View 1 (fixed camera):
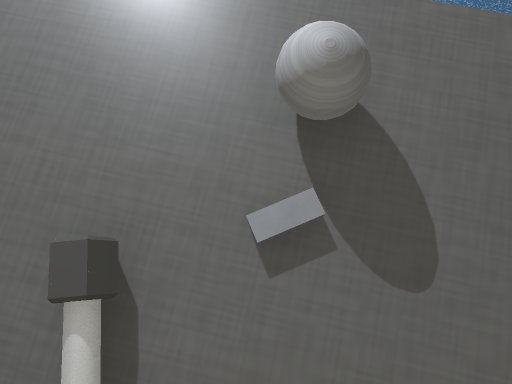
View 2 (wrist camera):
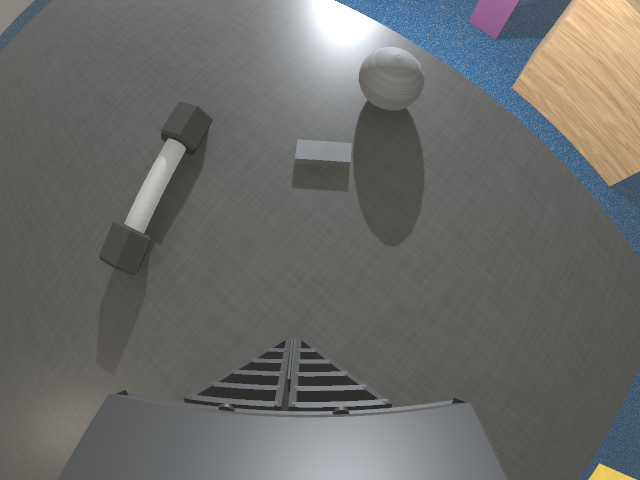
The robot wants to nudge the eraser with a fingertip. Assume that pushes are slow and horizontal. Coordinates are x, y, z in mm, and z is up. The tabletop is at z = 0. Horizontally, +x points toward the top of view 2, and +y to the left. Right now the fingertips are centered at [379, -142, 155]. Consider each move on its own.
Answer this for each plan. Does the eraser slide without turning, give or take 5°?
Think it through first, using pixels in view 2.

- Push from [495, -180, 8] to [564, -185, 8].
Center of mass: [323, 153]
Path: [344, 202] to [347, 141]
Looking along the push, its line passes 24 mm right of the center of mass.
Pushing on the right turns it counterclockwise.
Answer: No

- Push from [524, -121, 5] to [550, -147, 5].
Center of mass: [323, 153]
Path: [285, 177] to [310, 154]
Looking along the push, its line passes 9 mm left of the center of mass.
Pushing on the left turns it clockwise.
Answer: No
